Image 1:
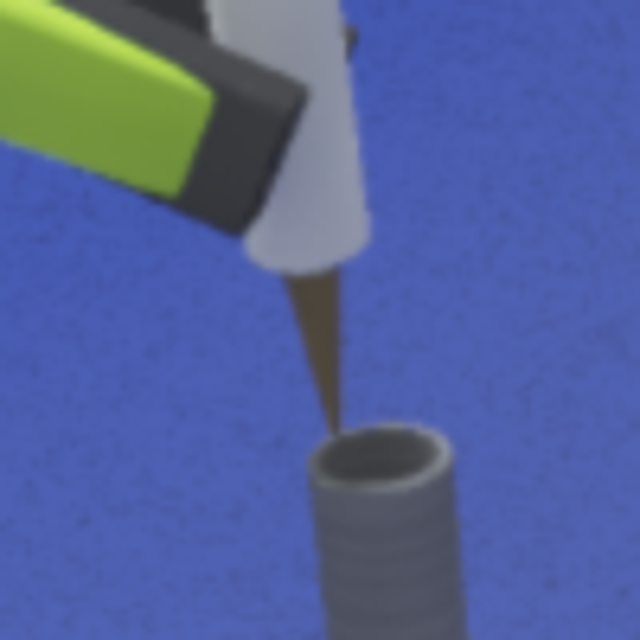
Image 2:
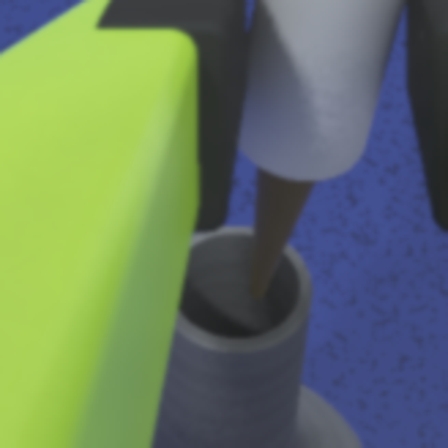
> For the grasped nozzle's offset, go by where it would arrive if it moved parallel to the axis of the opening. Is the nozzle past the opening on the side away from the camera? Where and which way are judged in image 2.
No
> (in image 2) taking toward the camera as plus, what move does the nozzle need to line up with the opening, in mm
-4.1 mm
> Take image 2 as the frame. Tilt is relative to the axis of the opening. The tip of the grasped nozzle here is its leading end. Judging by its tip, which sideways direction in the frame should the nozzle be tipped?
Right
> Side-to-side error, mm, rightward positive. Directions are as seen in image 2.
2.3 mm
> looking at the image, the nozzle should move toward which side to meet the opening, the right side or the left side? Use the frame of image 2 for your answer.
the left side
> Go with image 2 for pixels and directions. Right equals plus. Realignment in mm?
-2.3 mm
